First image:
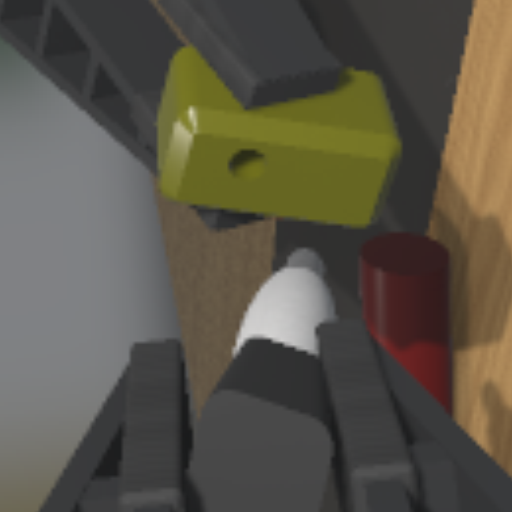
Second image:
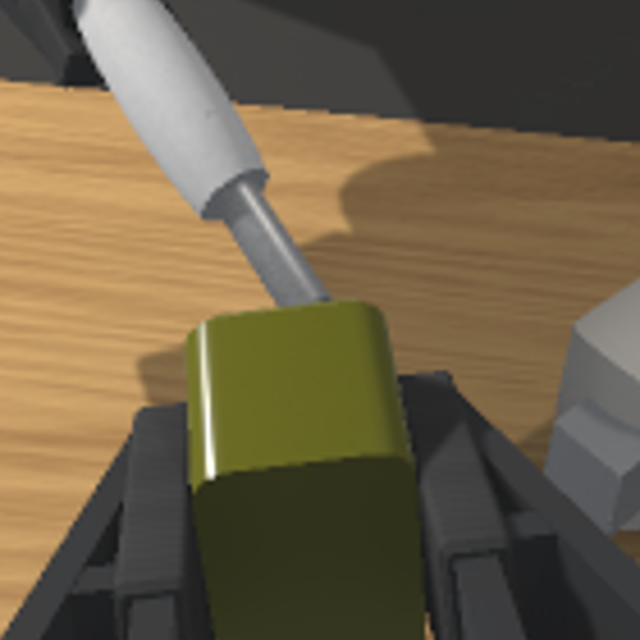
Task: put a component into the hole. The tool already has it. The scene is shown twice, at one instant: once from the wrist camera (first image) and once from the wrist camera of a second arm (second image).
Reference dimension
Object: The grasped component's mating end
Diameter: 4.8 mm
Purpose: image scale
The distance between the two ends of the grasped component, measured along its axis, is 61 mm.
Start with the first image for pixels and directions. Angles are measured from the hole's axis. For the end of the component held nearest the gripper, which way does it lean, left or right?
left
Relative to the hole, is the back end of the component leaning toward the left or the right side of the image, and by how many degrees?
Toward the left side, 8 degrees
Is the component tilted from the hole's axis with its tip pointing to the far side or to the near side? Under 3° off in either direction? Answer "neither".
Far side
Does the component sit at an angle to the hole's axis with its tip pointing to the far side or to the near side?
Far side
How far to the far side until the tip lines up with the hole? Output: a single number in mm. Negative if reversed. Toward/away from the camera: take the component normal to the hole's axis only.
-7.0
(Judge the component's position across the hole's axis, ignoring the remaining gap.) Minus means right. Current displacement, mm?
-5.3 mm
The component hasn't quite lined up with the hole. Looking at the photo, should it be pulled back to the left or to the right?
It should be pulled back to the left.
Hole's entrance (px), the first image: (248, 164)
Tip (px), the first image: (305, 267)
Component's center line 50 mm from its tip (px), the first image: (266, 432)
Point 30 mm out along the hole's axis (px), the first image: (274, 349)
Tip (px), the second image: (311, 313)
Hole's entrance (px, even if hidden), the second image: (267, 377)
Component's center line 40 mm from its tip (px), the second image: (117, 13)
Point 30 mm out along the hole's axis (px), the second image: (243, 132)
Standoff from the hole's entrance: 12.4 mm
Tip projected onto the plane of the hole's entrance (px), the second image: (327, 427)
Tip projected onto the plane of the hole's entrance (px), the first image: (292, 198)
